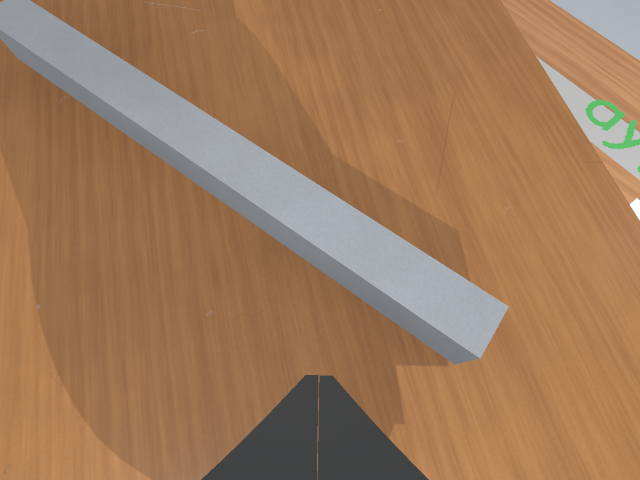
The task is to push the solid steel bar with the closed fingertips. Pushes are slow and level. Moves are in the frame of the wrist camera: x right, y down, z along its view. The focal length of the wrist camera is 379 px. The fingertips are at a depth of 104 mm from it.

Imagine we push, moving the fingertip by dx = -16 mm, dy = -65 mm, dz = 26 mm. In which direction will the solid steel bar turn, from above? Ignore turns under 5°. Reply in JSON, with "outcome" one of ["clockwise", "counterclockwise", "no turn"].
{"outcome": "counterclockwise"}
